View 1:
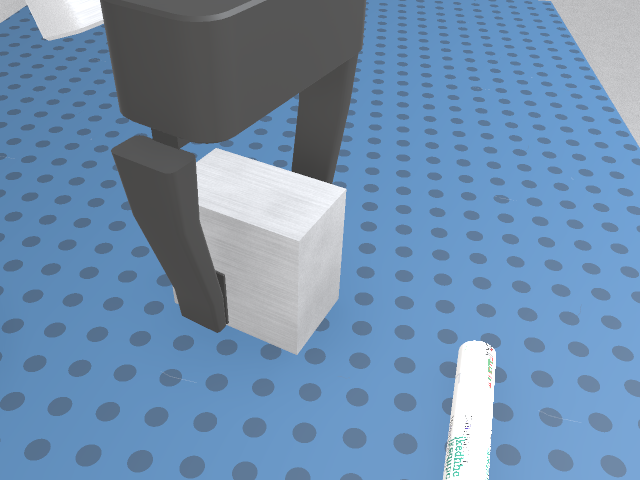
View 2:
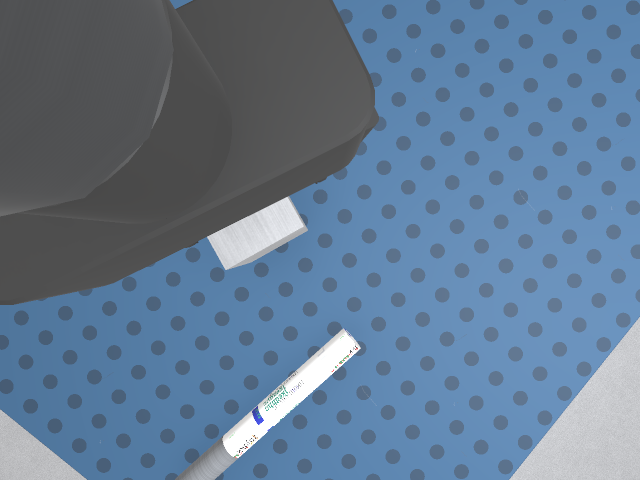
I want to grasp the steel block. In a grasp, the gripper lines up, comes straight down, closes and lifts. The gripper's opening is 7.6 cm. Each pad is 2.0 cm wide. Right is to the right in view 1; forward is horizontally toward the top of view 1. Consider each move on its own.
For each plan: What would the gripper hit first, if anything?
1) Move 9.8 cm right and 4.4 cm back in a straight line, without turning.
Nothing
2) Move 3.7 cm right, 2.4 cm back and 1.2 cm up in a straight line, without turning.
Nothing
